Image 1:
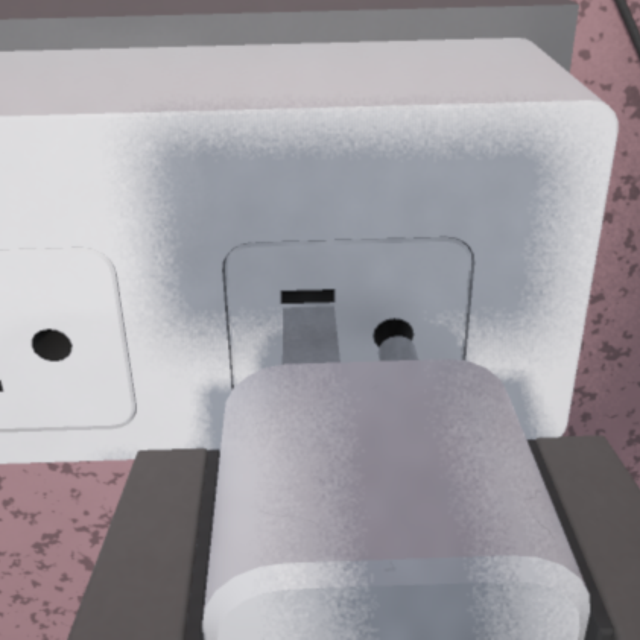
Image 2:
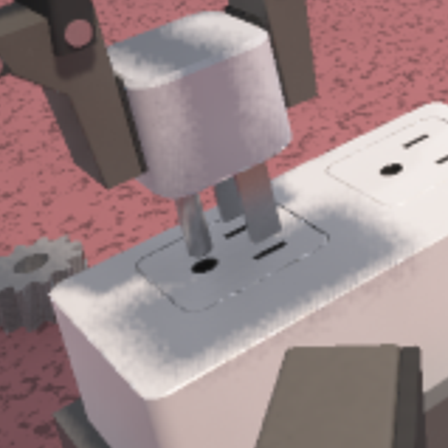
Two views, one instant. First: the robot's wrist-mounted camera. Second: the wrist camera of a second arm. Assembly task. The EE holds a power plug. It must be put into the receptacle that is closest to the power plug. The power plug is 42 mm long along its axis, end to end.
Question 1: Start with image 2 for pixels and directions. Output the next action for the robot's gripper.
It's lined up and straight, so slide it straight in.
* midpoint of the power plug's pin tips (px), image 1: [349, 351]
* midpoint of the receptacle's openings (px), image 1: [348, 336]
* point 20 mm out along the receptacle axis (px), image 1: [363, 453]
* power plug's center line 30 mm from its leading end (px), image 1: [377, 562]
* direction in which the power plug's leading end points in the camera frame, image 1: [-0.02, -0.42, 0.91]
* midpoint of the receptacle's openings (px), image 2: [231, 251]
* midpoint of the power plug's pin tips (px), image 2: [228, 238]
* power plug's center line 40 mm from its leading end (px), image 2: [180, 51]
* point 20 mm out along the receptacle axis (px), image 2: [208, 161]
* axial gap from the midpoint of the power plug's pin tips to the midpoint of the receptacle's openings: 0.30 cm
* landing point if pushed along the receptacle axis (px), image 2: [231, 251]
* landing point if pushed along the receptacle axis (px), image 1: [348, 336]
